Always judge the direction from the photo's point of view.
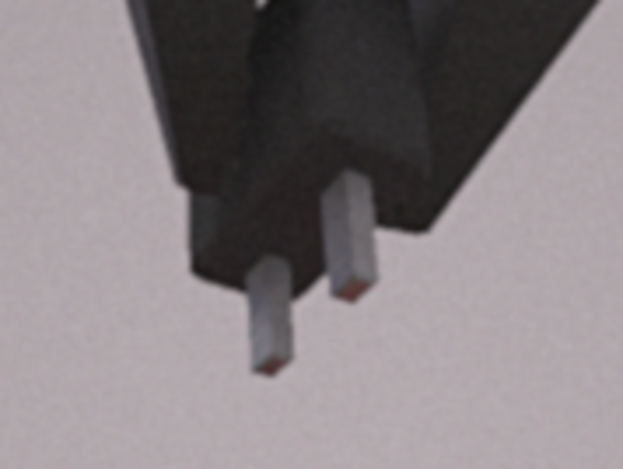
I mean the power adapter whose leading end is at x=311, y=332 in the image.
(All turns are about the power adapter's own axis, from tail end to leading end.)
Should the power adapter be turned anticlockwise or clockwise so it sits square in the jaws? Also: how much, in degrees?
14° anticlockwise
